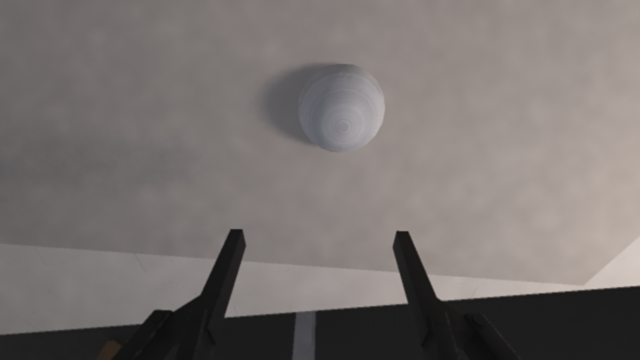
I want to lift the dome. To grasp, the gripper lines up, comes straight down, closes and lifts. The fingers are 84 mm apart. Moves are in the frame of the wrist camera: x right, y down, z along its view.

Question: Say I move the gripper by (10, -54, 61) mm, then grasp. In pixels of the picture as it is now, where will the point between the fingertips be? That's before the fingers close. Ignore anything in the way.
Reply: (332, 153)

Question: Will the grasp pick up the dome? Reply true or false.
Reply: false
